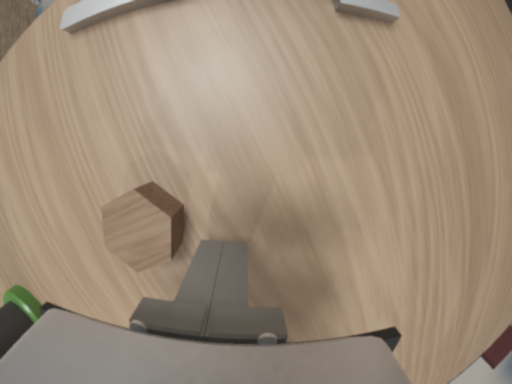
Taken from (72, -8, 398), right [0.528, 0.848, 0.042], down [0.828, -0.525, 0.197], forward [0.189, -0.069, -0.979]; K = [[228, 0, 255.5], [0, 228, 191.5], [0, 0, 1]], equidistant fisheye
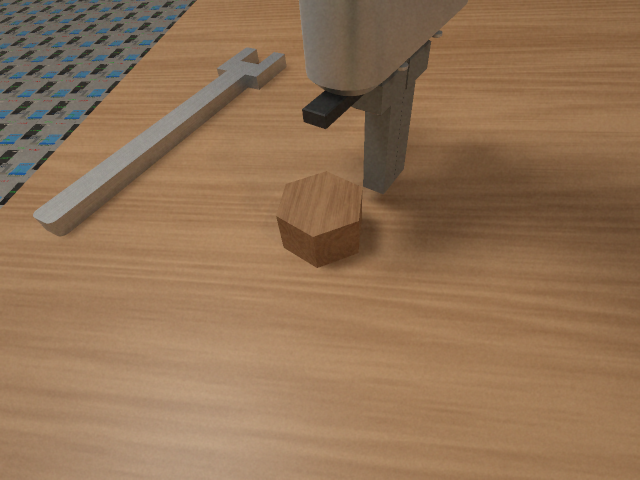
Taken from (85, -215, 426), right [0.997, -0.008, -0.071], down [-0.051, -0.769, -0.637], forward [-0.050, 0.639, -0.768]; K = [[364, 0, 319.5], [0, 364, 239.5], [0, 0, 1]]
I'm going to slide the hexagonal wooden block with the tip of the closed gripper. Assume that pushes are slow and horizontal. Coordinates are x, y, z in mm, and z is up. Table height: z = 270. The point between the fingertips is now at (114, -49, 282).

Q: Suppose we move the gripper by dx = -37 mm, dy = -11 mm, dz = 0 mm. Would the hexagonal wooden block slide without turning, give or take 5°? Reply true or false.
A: false
